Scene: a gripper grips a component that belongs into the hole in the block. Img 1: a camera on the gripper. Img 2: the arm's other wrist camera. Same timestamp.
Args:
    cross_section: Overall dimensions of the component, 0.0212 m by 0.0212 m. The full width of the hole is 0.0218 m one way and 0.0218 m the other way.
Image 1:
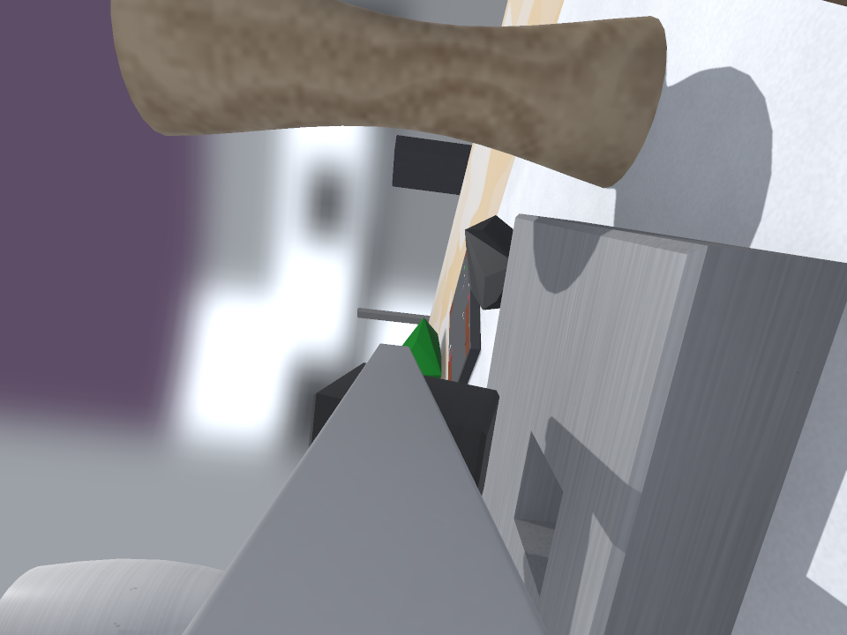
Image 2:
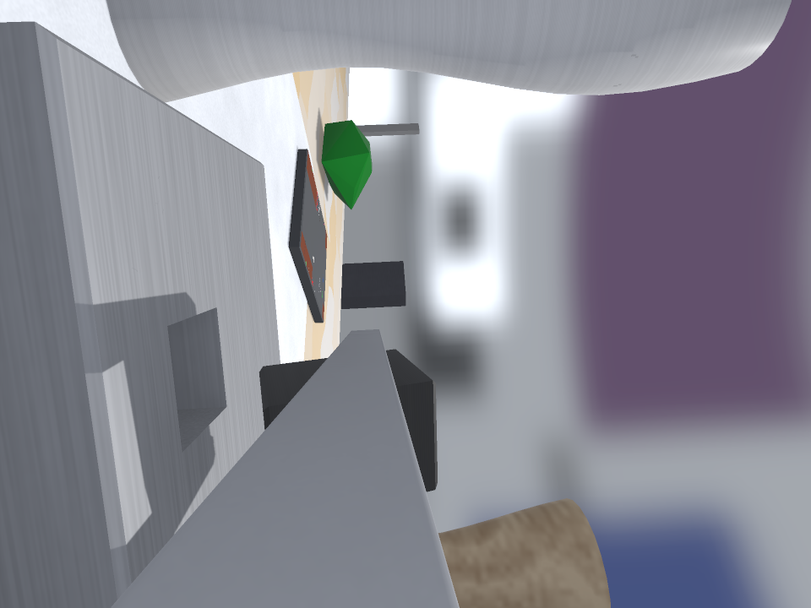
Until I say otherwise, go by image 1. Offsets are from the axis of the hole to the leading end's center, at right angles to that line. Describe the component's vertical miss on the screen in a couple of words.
Too far up

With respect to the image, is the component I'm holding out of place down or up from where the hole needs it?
up

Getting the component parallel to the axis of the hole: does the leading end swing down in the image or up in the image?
up

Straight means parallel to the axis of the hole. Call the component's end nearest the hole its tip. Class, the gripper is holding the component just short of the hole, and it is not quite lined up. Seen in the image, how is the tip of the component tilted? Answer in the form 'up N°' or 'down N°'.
down 9°

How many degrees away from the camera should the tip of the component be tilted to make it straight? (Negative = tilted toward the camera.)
15°

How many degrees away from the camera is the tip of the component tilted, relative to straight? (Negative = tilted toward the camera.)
-15°

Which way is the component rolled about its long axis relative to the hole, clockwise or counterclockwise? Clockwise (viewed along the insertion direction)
counterclockwise

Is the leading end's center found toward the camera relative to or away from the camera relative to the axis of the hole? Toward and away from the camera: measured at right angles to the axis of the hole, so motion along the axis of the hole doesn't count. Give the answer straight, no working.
toward

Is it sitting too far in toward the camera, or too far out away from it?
Too far in toward the camera
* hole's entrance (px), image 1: [535, 506]
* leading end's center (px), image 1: [485, 465]
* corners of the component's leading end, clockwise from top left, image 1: [499, 396], [483, 488], [468, 547], [487, 435]
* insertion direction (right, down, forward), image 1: [0.99, 0.11, 0.06]
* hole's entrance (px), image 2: [201, 372]
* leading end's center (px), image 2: [265, 440]
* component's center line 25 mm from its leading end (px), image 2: [397, 416]
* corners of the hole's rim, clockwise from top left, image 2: [167, 326], [216, 307], [226, 406], [182, 452]
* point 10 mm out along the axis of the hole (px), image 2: [254, 369]
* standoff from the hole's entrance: 12.7 mm
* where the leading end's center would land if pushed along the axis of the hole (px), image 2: [194, 444]
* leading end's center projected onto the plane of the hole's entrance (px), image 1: [555, 471]

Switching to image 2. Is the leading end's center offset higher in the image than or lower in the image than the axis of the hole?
lower

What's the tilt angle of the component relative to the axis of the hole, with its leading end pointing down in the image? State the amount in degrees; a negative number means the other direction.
6
